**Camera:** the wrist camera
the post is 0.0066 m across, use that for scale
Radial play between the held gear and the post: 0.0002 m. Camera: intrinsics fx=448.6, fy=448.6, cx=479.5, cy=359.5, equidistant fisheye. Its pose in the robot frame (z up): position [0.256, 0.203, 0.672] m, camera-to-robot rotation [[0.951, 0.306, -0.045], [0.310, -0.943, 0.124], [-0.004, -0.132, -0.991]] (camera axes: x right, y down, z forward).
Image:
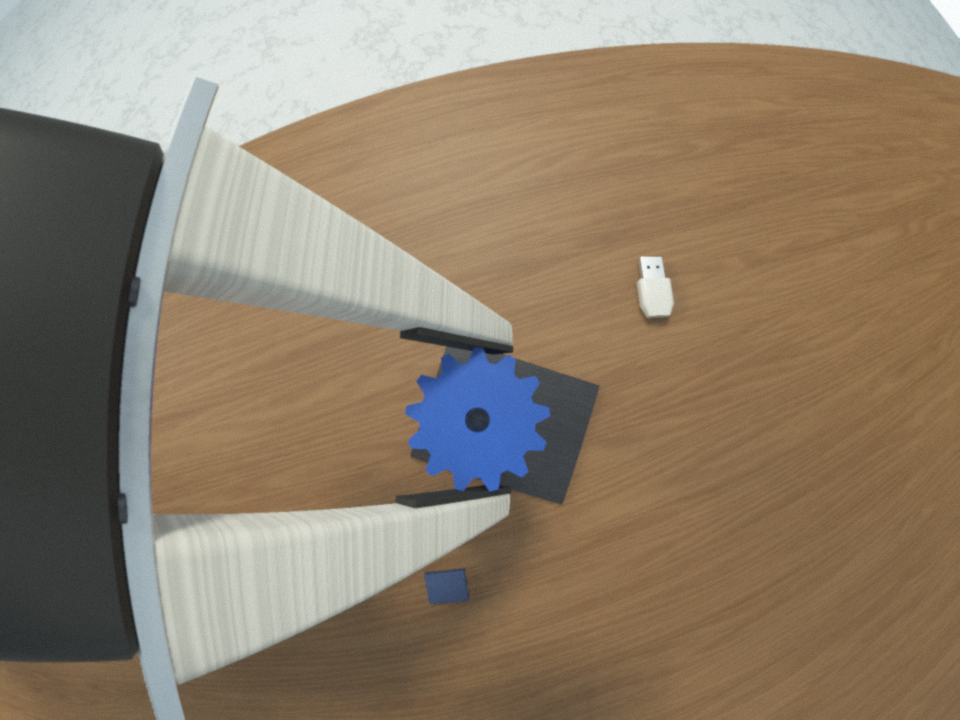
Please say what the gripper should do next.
It's lined up and straight, so guide it straight on.

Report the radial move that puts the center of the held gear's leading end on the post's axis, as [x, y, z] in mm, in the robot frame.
[0.0, 0.0, 0.0]

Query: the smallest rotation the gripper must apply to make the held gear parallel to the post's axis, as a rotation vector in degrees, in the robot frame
[0, 0, 0]

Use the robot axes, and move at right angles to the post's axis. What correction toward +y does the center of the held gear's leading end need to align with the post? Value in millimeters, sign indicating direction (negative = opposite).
0.0

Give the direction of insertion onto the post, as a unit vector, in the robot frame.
[0.00, 0.00, -1.00]

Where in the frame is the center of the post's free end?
(478, 419)

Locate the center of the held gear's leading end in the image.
(478, 419)

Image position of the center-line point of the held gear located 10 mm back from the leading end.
(477, 419)

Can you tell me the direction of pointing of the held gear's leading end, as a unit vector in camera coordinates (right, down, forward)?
[0.00, 0.13, 0.99]

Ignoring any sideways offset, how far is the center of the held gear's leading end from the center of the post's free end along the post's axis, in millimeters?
Can't tell exactly when looking along the axis: about 0 to 14 mm. A look from the side would help.

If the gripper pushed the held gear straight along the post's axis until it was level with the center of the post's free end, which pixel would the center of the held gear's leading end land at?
(478, 419)
